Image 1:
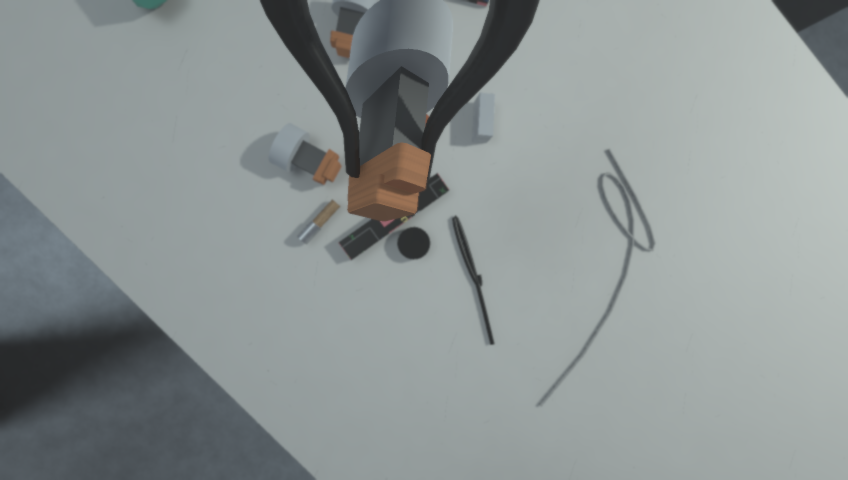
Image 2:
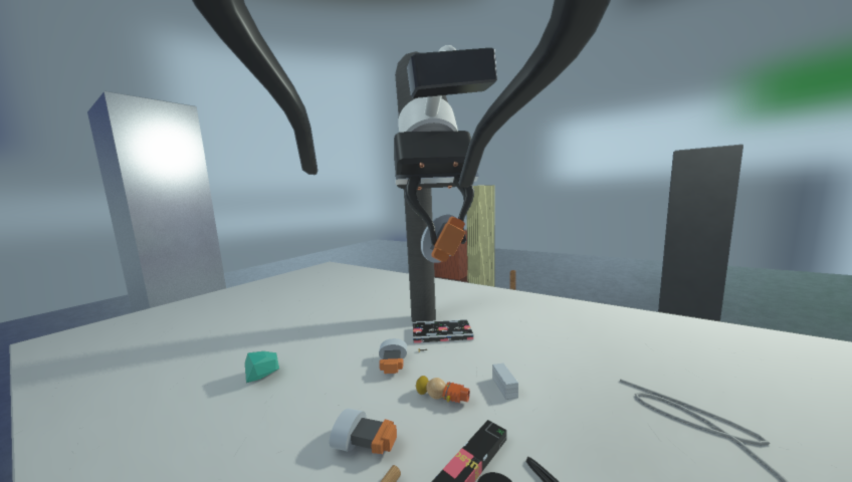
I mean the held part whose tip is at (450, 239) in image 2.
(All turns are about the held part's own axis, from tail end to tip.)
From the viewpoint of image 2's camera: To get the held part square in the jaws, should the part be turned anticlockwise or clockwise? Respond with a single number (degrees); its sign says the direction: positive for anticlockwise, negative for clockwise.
+30

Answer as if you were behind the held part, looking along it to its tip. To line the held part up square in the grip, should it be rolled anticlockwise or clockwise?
clockwise

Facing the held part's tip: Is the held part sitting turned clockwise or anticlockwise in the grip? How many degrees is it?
clockwise, 30°
